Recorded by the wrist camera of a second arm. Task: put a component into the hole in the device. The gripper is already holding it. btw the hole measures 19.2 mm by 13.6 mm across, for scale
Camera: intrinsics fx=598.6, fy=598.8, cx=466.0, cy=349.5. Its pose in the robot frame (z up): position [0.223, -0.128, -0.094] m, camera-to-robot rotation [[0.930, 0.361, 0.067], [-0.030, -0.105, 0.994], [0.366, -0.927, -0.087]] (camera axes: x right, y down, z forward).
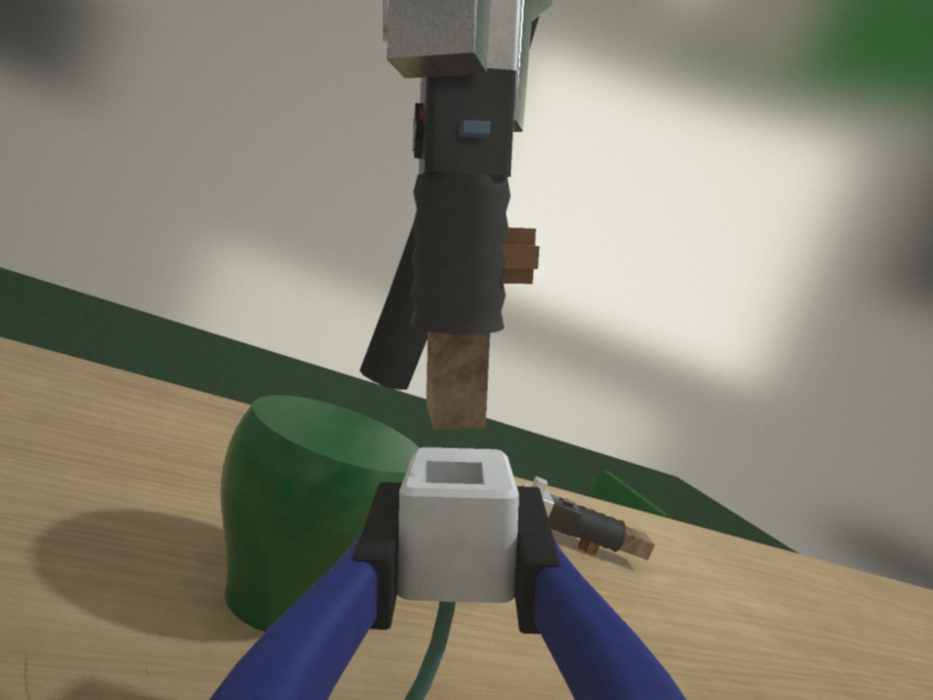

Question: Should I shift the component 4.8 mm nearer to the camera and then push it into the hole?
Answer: No. Tilt the component's back end 9° further from the camera, pivoting on its tip. Roll it 9° clockwise, as seen from its back end. Then make that move, and slide it straight in.
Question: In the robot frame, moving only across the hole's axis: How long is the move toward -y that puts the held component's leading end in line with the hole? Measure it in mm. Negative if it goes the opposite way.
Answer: 4.8
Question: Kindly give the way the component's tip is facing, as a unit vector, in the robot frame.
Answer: [0.33, 0.11, -0.94]
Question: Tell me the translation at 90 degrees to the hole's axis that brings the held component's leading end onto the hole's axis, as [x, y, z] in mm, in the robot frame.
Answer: [0.1, -4.8, 0.3]
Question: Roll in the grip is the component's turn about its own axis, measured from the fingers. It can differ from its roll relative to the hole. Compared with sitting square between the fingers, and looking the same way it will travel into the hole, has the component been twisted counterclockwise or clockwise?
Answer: counterclockwise
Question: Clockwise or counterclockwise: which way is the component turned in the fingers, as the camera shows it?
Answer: counterclockwise
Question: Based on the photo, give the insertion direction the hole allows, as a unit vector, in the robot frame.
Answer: [0.34, -0.05, -0.94]
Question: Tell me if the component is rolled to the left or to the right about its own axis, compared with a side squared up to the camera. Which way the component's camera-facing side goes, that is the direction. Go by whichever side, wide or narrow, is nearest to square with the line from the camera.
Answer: Right
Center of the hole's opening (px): (453, 471)
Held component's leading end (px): (454, 416)
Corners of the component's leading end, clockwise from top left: (427, 406), (472, 405), (484, 428), (433, 429)
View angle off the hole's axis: 75°
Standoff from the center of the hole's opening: 12.0 mm
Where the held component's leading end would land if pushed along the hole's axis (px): (452, 466)
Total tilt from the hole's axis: 9°
